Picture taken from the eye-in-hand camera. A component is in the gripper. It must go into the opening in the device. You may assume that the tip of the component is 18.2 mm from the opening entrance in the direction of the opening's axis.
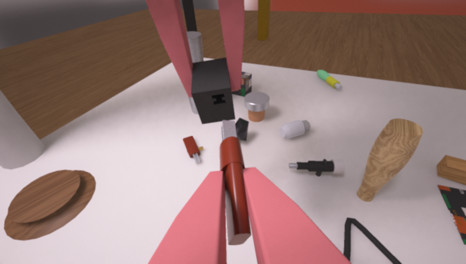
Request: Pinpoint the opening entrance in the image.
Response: (219, 99)

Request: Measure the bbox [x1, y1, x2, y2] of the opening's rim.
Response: [212, 94, 225, 104]

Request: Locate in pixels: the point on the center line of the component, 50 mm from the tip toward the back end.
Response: (236, 217)

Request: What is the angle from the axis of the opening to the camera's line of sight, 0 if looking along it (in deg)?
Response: 42.1 deg

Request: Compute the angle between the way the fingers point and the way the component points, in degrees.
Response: 38.2 deg

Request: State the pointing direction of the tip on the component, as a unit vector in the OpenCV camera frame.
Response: [-0.08, -0.77, 0.63]

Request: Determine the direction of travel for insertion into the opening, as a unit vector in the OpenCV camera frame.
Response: [-0.08, -0.77, 0.63]

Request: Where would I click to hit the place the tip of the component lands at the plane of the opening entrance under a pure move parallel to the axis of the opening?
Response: (225, 101)

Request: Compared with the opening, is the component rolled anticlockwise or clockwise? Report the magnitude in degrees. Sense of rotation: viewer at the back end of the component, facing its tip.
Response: Unclear from this view: somewhere between 41.0 deg clockwise and 12.0 deg clockwise. A closer look or another angle would help.

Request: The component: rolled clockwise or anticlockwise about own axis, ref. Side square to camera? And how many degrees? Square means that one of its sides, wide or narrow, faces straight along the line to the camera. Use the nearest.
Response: Hard to tell from this view: probably between 36.0 deg clockwise and 7.0 deg clockwise. I'd look again from closer, or from another side.

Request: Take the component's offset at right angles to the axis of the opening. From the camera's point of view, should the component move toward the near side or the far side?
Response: Toward the near side.

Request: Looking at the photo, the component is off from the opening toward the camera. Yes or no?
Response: No

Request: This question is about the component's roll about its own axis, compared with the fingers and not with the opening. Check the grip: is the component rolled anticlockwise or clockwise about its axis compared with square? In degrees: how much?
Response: Can't tell exactly from this view: somewhere between 33.0 deg clockwise and 5.0 deg clockwise. A closer look or another angle would help.

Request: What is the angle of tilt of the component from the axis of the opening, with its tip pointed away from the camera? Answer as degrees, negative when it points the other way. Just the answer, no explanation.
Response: 0.0
